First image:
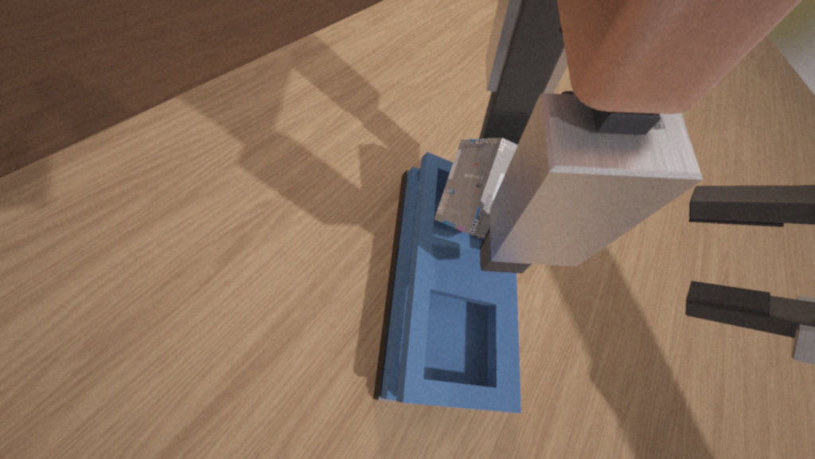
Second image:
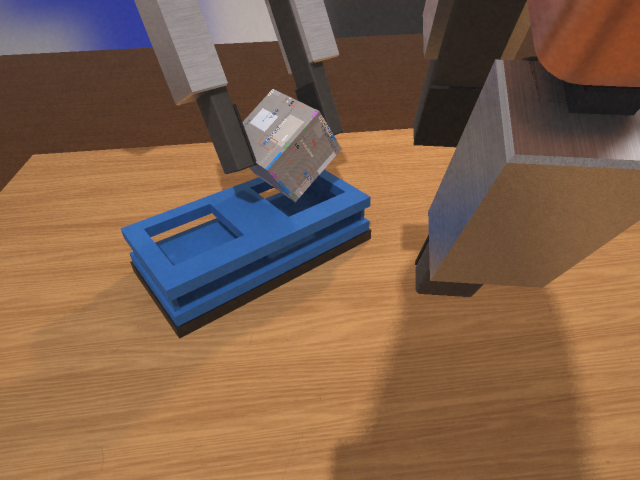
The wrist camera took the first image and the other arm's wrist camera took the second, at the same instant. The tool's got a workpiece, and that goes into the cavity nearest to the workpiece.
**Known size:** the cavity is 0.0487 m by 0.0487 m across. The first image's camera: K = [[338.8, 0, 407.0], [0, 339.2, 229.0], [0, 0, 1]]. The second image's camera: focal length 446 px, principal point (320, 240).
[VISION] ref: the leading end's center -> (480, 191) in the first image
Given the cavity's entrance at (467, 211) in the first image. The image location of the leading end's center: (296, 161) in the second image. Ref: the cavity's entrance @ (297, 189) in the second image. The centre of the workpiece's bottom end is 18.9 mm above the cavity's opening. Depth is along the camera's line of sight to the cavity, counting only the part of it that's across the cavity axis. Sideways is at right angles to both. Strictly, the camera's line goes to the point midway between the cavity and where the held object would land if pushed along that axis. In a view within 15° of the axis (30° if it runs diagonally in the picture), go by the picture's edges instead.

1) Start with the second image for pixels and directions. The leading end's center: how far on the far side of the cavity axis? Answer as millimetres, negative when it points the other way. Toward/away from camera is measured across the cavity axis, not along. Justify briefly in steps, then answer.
The second image: leading end at (296, 161), cavity at (297, 189)
The first image: leading end at (480, 191), cavity at (467, 211)
Let g be the gap along the axis, d the offset away from the second image's camera, and s the offset to the right in the second image
s ≈ 0.7 mm
In the second image it looks 19.2 mm out along the axis: 0.86 g + 0.51 d = 19.2
In the first image it looks -5.8 mm across the axis (down is positive): -0.97 d - 0.22 s = -5.8
Solving: g = 18.9 mm, d = 5.8 mm
=> 5.8
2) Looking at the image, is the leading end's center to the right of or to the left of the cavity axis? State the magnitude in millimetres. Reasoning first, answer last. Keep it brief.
Leading end at (296, 161), cavity at (297, 189)
Gap along the axis ≈ 18.9 mm
Pushed straight in, it lands at (298, 185)
Its miss has a component of 0.9 px to the right
Scale that way ≈ 1.4 px/mm
Offset = 0.9 / 1.4 = 0.6 mm
=> Right, 0.6 mm
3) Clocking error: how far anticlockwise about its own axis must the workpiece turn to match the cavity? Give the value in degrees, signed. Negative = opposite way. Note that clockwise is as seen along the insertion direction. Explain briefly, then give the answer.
Across its leading end, its midline runs from (274, 187) to (318, 136)
Matched to the cavity, that would run from (273, 186) to (319, 136)
So it's rolled about 2° anticlockwise
=> -2
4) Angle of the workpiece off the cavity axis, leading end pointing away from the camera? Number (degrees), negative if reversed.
22
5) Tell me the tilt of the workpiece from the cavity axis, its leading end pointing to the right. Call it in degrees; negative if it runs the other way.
24
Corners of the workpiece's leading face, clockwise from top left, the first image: (460, 139), (522, 166), (496, 238), (434, 219)
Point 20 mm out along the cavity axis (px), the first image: (487, 198)
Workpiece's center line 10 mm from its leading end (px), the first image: (489, 193)
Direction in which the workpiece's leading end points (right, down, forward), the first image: [-0.37, -0.22, 0.90]
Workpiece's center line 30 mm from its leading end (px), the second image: (275, 134)
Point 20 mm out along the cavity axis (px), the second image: (295, 164)
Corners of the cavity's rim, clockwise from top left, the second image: (250, 187), (304, 166), (345, 191), (288, 216)
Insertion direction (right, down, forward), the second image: [0.02, 0.80, 0.61]
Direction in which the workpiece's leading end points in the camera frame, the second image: [0.40, 0.44, 0.80]
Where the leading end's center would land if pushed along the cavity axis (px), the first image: (461, 204)
